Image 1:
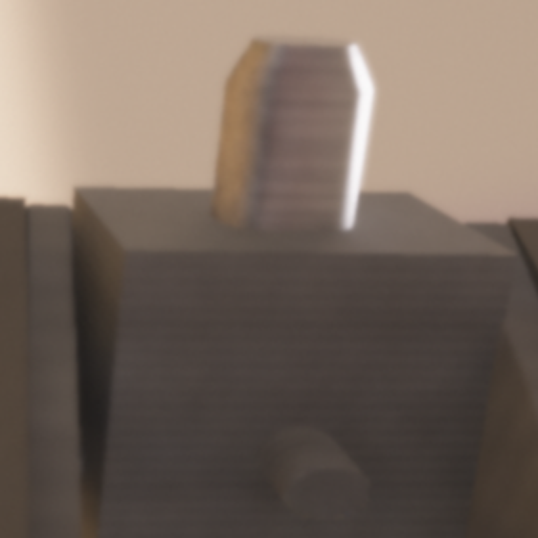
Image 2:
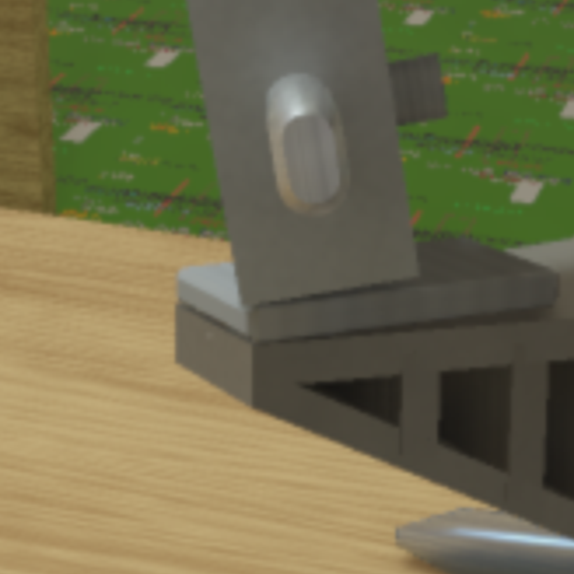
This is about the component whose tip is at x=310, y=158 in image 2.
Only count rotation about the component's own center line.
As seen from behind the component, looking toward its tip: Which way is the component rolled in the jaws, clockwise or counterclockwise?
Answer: clockwise
